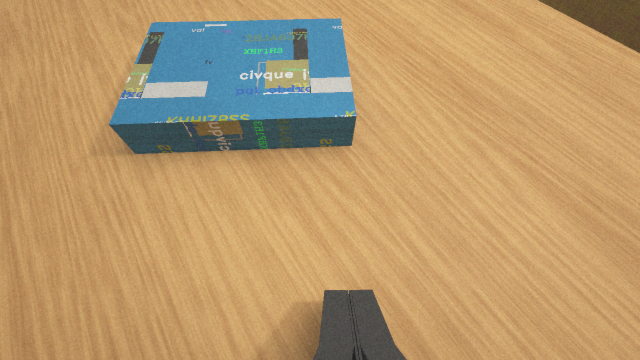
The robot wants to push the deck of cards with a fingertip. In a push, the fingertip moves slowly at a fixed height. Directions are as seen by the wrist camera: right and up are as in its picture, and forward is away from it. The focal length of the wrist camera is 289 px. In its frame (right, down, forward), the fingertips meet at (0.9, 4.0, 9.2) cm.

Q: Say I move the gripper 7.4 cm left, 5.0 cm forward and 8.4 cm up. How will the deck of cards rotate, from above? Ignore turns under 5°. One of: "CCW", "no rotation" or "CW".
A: CW
